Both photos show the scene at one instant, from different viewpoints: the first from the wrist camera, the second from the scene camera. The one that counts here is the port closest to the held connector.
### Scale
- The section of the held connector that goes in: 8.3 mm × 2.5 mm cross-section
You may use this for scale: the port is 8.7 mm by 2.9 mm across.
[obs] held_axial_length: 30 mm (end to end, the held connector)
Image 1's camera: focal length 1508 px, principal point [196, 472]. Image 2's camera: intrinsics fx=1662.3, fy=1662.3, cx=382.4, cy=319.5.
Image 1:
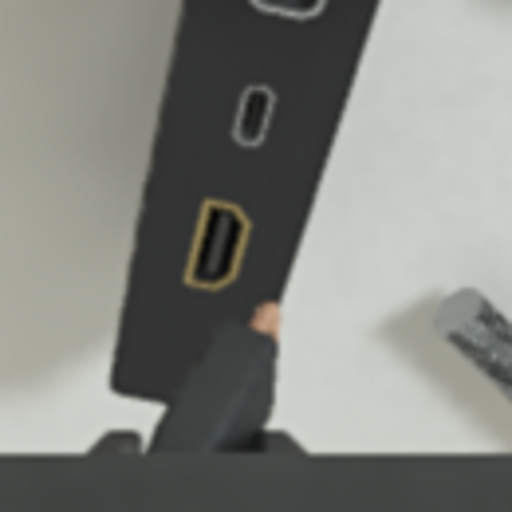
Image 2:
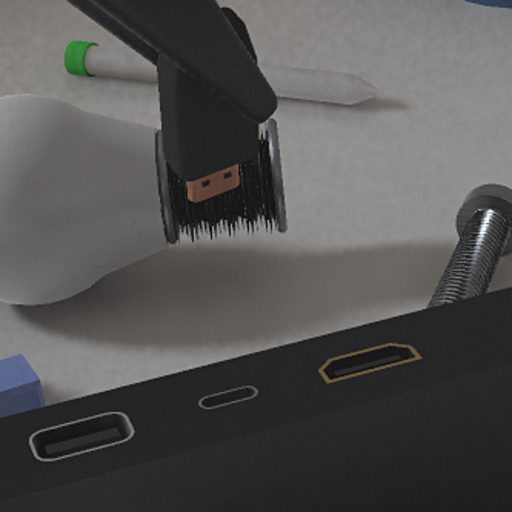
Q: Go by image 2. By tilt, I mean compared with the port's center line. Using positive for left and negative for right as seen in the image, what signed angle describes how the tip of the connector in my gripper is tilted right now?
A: 3°

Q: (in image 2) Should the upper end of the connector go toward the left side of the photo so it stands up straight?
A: Yes

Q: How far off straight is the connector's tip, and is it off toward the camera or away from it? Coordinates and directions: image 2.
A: 18°, away from the camera

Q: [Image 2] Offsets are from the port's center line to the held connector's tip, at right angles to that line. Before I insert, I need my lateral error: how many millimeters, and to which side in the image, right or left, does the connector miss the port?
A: 2 mm, right

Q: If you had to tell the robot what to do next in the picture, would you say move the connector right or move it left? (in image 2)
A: I'd say move it left.

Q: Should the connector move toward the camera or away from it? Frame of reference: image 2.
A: toward

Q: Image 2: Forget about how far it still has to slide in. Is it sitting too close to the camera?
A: No

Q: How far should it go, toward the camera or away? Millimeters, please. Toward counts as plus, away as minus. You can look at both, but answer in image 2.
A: +6 mm

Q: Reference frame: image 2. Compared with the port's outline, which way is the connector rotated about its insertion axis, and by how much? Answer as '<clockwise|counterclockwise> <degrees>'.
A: counterclockwise 10

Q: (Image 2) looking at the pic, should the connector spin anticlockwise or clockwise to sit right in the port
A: clockwise

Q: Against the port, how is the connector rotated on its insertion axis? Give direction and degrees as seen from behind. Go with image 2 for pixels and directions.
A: Anticlockwise 10°
